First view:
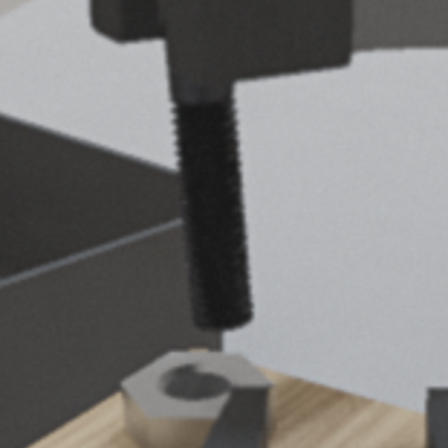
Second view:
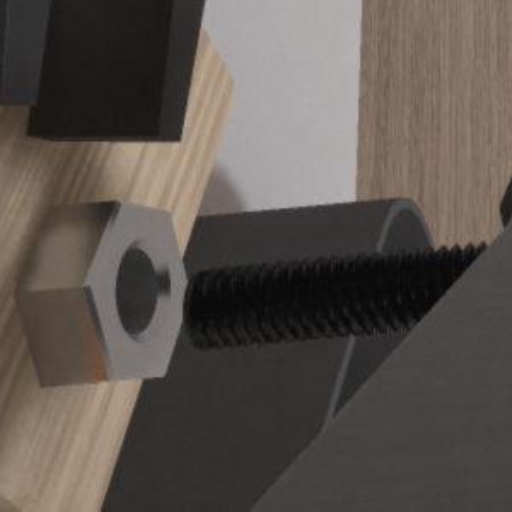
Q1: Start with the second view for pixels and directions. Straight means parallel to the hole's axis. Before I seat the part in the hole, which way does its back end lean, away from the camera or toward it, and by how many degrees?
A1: Away from the camera, by 2 degrees.
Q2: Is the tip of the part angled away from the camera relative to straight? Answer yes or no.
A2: no
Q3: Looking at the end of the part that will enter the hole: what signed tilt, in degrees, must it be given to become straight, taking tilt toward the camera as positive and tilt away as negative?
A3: -2°
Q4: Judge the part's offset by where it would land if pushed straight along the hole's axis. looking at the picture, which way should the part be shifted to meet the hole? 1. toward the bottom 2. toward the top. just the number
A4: 2
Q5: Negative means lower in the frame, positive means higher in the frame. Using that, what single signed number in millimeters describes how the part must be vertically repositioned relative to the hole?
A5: +2 mm
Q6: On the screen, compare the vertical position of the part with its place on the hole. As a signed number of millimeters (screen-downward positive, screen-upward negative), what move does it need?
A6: -2 mm
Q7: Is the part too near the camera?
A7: Yes
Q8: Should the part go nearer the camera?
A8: No
